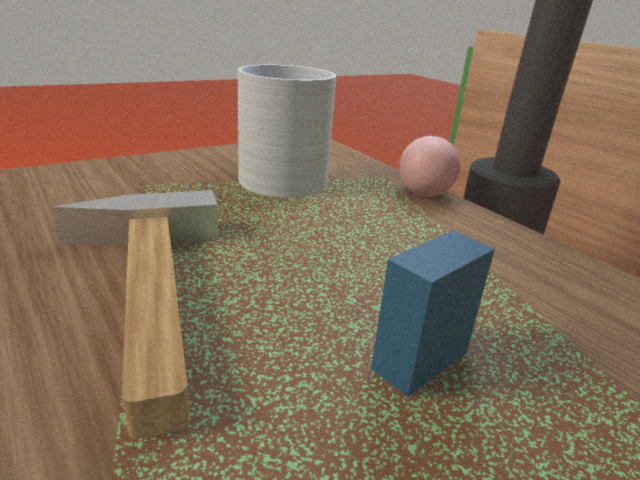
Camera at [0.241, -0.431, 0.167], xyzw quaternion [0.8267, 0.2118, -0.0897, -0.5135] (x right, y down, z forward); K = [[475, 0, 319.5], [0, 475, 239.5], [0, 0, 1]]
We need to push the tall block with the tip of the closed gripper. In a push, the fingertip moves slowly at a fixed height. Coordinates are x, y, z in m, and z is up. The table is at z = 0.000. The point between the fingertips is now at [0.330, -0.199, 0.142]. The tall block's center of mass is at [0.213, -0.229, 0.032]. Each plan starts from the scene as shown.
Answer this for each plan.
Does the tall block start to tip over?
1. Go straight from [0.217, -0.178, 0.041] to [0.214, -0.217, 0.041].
No
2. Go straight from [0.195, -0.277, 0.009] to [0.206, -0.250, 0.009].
No
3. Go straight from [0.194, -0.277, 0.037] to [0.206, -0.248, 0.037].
No
